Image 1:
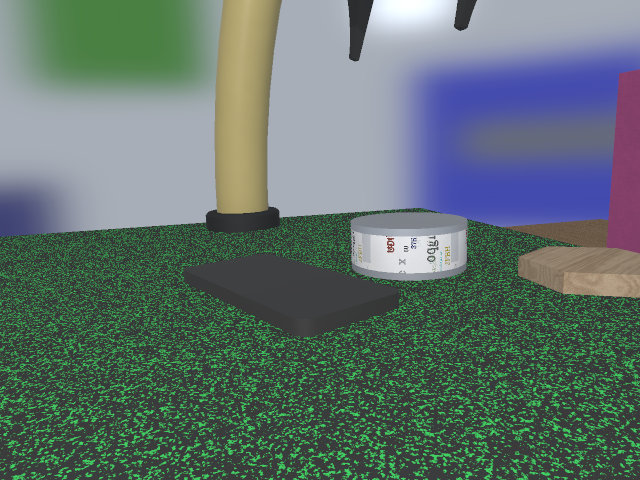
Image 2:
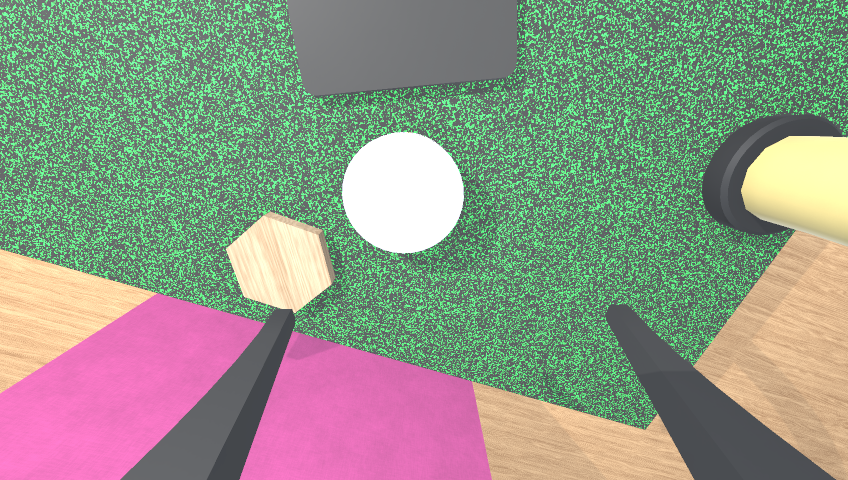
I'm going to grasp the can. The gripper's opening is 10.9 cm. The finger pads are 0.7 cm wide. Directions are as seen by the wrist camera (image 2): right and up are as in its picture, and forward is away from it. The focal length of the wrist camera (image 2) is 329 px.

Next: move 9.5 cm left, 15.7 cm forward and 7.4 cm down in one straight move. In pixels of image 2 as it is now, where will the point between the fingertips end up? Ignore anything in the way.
[320, 360]

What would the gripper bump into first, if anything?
Nothing
